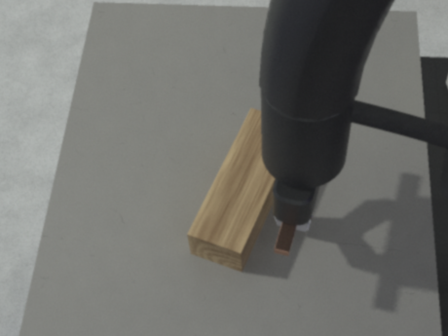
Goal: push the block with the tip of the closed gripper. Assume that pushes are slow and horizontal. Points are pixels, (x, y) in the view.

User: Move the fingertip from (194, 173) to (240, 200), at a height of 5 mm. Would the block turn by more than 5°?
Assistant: Yes.
